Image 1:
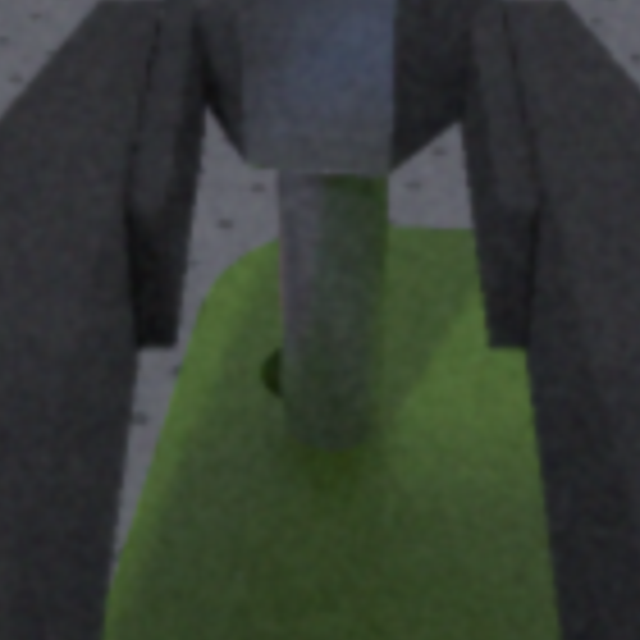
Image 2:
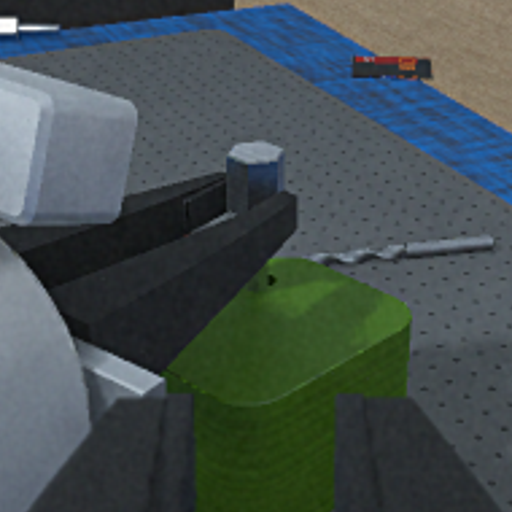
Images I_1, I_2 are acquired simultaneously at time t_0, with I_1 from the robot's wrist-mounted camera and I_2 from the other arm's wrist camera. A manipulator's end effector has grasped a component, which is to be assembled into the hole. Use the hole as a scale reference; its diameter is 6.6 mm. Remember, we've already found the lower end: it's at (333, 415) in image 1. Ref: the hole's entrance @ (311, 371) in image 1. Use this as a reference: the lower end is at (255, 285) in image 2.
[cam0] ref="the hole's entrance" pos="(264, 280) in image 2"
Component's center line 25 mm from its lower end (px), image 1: (333, 71)
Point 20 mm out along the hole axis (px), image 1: (308, 115)
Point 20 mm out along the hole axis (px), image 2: (264, 211)
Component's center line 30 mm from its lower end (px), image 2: (255, 180)
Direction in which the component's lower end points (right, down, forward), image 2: [0.00, 0.89, 0.46]
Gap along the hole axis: 1.1 mm
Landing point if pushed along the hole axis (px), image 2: (255, 289)
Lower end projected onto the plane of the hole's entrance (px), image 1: (333, 428)
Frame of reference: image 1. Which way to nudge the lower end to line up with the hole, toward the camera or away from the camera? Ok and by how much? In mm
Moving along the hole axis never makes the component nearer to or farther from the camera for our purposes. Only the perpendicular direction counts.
Away, 5.5 mm
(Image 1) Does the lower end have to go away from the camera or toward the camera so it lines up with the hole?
Away
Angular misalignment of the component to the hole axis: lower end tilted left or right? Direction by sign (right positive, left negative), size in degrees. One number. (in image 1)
0.0
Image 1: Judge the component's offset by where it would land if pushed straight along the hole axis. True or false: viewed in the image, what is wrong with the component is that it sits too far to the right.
True
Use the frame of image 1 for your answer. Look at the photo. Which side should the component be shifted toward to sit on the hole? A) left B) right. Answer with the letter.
A
